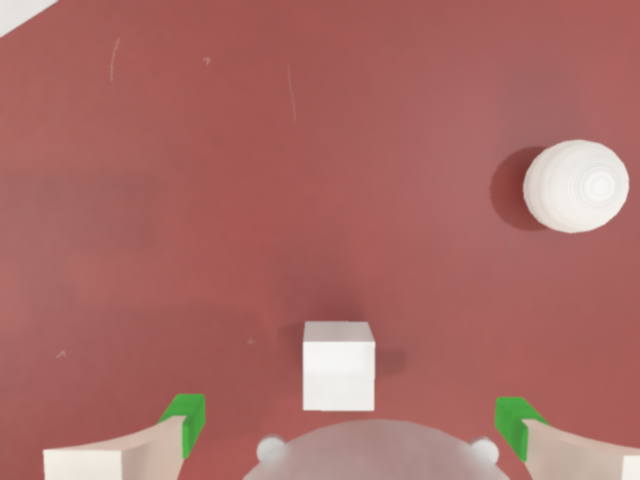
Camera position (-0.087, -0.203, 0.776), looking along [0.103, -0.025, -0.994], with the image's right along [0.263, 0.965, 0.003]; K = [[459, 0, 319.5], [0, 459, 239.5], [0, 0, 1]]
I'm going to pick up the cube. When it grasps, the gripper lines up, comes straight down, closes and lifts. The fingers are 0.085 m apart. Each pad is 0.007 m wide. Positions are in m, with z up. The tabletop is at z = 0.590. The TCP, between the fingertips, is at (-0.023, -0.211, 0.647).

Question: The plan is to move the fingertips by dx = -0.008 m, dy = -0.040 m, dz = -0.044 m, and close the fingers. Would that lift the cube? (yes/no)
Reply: no

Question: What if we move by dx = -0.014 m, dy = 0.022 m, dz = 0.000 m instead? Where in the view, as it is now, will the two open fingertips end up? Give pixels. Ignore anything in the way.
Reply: (264, 345) and (558, 348)

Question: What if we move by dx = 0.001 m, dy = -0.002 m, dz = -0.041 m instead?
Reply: (227, 360) and (448, 362)

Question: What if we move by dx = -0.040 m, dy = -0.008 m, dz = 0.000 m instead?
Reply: (137, 287) and (435, 290)
